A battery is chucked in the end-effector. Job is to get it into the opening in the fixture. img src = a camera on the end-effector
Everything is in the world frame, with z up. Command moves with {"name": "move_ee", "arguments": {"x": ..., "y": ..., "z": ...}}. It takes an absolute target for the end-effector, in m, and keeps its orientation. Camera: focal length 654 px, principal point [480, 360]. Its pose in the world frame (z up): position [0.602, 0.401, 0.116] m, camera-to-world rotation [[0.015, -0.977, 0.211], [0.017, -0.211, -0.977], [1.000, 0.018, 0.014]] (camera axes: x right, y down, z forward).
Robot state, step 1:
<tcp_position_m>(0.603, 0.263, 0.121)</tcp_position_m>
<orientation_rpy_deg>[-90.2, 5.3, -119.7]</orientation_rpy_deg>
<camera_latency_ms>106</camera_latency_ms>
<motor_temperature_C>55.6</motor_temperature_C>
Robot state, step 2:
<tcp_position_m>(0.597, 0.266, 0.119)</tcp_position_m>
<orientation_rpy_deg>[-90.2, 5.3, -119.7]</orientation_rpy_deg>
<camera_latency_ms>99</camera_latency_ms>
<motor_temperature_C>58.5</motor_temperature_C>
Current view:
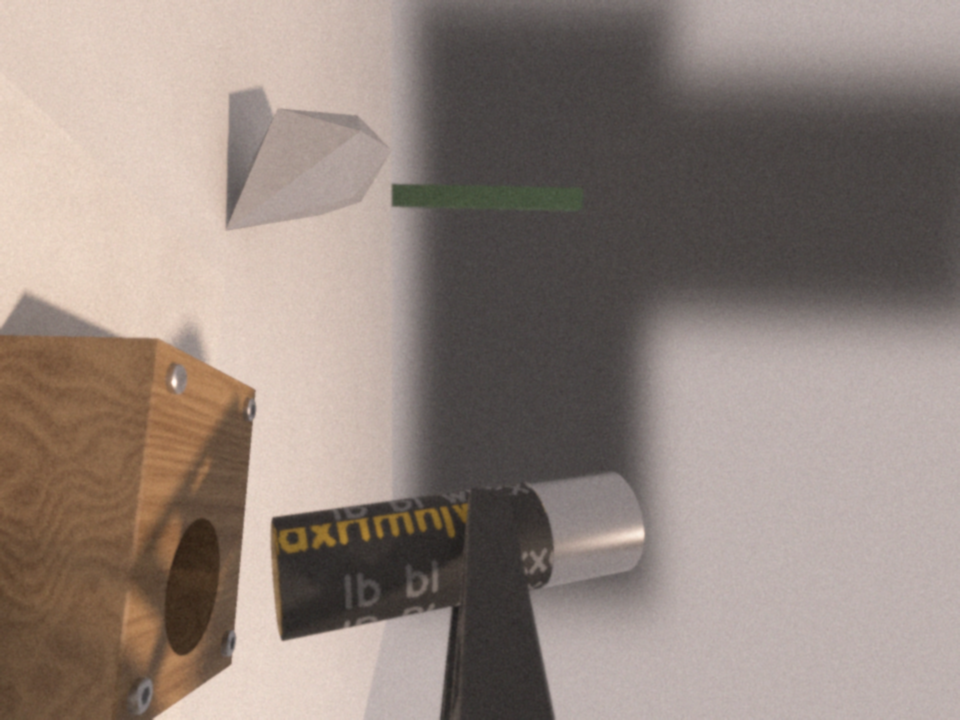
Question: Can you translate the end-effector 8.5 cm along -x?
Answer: {"name": "move_ee", "arguments": {"x": 0.512, "y": 0.266, "z": 0.119}}

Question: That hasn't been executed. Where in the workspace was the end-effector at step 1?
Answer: (0.603, 0.263, 0.121)
